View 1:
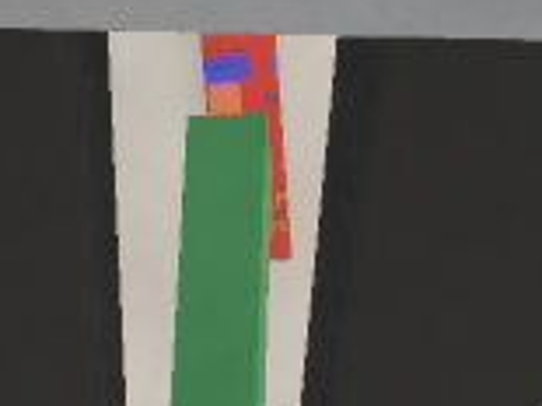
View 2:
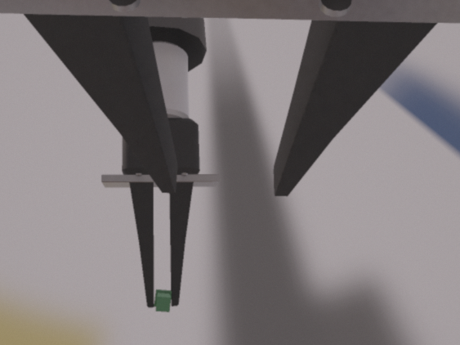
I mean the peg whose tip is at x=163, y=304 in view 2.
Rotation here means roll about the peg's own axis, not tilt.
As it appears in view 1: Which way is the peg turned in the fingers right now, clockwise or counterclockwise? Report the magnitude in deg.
7° counterclockwise
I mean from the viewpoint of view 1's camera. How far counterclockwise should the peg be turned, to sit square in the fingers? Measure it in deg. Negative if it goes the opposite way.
-7
